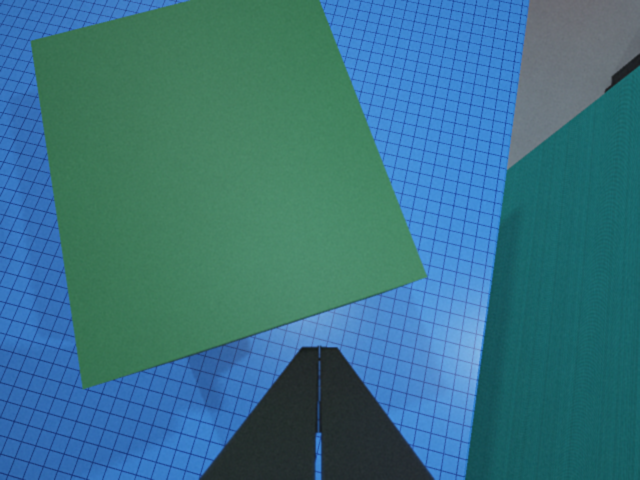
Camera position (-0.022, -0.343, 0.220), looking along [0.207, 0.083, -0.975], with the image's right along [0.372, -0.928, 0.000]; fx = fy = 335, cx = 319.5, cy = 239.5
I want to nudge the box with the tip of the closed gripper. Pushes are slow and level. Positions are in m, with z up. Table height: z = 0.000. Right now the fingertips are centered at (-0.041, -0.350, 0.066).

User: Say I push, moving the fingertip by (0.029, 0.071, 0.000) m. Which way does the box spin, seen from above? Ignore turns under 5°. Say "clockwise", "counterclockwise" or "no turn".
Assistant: clockwise

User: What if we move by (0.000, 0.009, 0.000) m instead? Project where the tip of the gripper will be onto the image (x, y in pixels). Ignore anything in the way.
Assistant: (299, 356)

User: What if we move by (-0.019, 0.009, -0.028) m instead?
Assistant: (289, 386)
